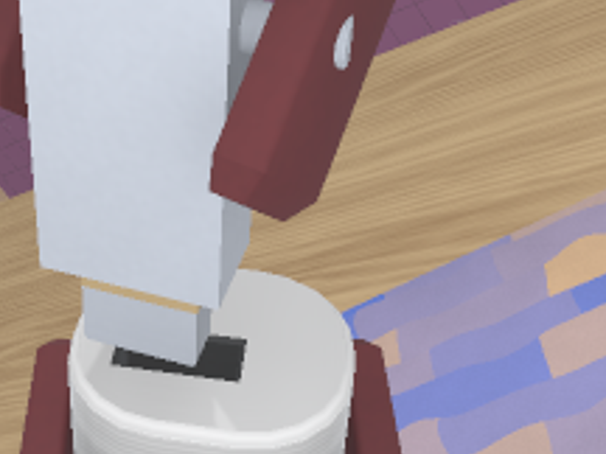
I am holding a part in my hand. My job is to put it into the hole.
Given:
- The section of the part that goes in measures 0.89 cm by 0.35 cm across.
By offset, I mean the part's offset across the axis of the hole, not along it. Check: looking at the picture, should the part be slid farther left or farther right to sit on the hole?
Farther right

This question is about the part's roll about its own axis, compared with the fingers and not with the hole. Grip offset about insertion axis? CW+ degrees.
-15.1°

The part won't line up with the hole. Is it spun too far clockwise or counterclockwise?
It's spun 9.3° too far clockwise.

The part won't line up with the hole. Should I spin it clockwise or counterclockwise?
Spin it 9.3° counterclockwise.

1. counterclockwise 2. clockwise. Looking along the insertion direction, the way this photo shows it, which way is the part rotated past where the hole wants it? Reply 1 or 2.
2
